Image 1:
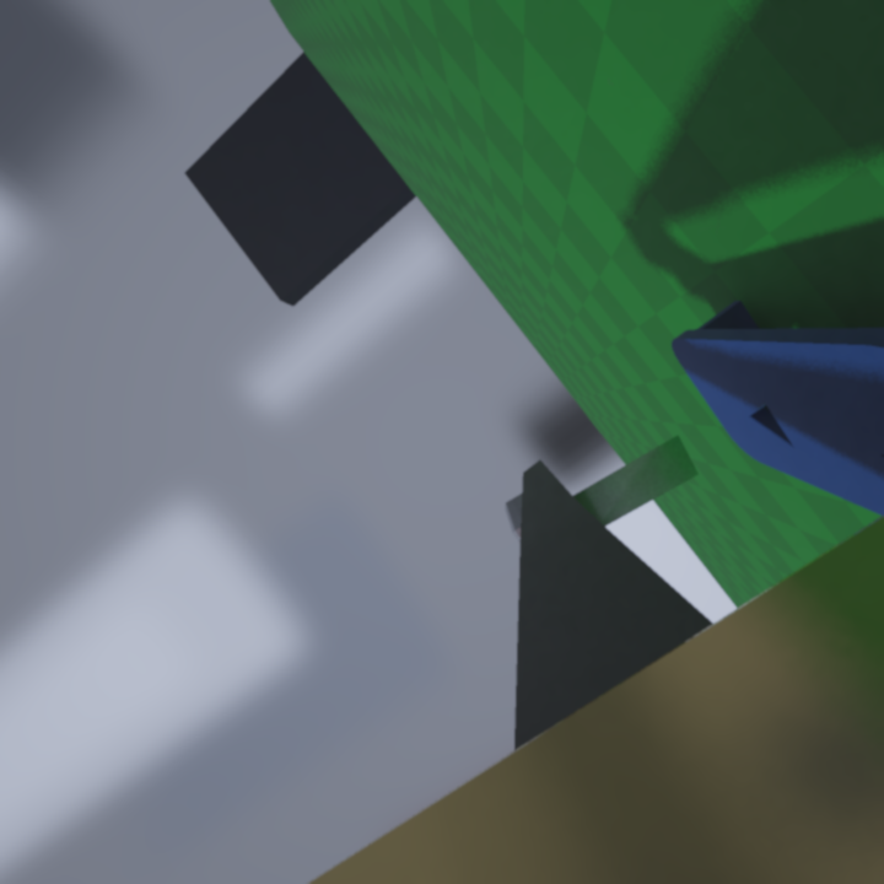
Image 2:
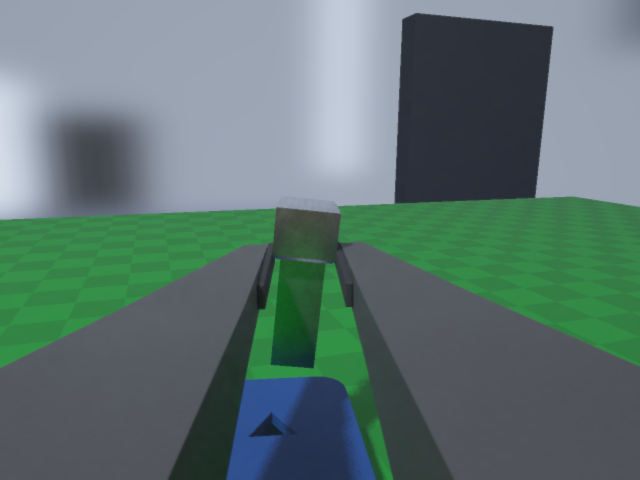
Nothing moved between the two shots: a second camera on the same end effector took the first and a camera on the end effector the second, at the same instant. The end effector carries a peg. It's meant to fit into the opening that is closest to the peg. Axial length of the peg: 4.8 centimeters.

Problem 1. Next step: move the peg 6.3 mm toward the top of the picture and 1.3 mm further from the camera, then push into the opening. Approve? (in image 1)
No. That move goes the wrong way. Swing the peg's rear end 5 deg toward the bottom of the picture and 3 deg further from the camera, pivoting on its tip. Twist it 5 deg anticlockwise, as seen from its rear end. Move the peg 6.3 mm toward the bottom of the picture and 1.3 mm further from the camera. Then slide it straight in.
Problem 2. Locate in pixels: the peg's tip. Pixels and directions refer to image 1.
(681, 450)
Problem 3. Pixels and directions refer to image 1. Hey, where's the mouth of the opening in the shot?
(768, 422)
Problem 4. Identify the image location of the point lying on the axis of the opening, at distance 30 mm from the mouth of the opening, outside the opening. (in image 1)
(666, 491)
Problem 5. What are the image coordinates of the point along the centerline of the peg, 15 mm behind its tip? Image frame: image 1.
(630, 479)
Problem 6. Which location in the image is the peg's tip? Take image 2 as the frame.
(292, 361)
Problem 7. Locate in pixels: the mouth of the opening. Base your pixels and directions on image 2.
(272, 426)
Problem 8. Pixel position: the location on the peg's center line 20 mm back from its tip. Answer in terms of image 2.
(298, 297)
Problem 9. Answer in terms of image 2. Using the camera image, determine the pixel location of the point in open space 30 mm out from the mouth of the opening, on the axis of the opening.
(271, 334)
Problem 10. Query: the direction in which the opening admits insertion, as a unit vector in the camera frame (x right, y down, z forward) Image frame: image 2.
[-0.01, 0.98, 0.22]
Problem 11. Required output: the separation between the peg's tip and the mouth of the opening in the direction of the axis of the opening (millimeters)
20.5
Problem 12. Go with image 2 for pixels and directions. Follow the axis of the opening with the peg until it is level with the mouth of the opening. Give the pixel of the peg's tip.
(292, 422)
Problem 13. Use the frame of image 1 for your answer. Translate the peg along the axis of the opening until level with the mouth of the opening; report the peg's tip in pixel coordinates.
(751, 402)
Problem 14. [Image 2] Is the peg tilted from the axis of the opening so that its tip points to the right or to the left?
left
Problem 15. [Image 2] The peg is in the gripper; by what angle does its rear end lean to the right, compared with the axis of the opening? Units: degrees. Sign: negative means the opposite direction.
6
